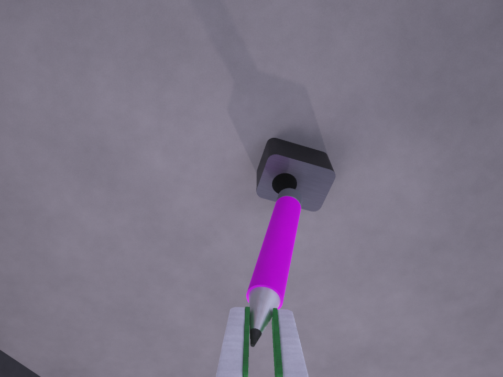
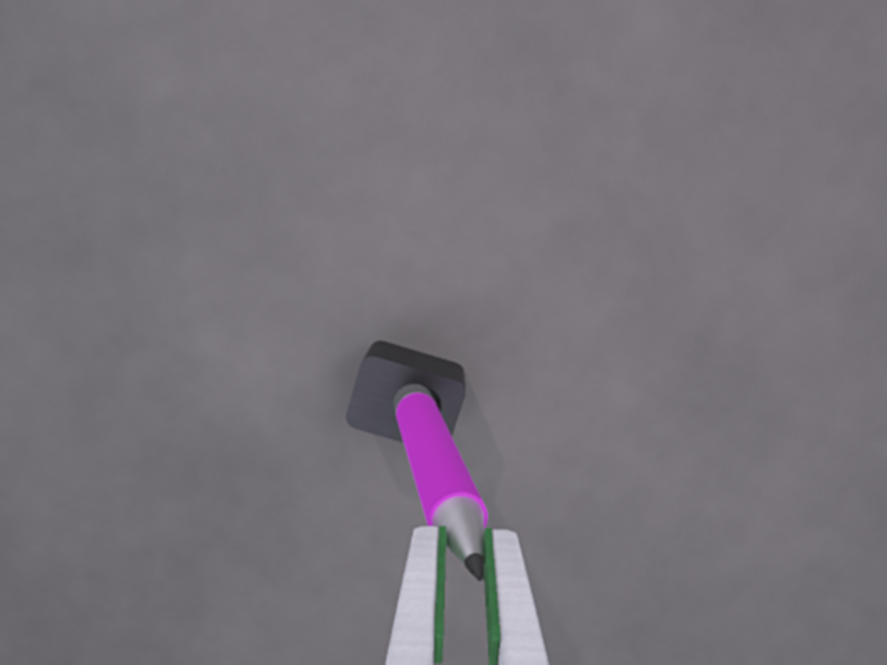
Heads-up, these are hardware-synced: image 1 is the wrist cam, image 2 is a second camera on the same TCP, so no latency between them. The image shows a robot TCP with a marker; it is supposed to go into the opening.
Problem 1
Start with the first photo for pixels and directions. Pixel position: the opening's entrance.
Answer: [284, 184]
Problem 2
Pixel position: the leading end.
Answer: [290, 198]
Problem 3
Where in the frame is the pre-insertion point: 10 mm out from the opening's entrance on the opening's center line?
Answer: [285, 191]
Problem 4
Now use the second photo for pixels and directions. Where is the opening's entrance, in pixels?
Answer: [422, 405]
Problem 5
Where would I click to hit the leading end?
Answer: [412, 402]
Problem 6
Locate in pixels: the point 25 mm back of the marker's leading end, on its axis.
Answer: [421, 423]
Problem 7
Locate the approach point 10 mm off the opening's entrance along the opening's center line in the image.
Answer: [421, 412]
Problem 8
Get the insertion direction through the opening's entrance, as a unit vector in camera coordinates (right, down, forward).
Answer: [0.02, -0.22, 0.97]
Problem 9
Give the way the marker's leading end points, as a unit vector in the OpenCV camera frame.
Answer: [-0.19, -0.24, 0.95]
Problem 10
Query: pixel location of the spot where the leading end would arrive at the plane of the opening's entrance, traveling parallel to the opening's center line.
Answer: [414, 394]
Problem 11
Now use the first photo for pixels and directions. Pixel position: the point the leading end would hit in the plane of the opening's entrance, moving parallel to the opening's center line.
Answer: [289, 190]
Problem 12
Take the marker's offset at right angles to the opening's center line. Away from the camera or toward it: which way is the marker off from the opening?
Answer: away
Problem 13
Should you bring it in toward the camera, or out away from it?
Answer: In toward the camera
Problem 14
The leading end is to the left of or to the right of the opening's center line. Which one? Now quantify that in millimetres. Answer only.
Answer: 3 mm right
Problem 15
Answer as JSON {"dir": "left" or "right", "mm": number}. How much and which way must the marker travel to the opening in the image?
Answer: {"dir": "left", "mm": 3}
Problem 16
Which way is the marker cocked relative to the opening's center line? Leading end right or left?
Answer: Right
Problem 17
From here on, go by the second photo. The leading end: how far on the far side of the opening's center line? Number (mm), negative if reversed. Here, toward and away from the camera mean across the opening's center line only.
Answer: -5
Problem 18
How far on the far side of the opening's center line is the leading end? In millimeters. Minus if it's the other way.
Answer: -5
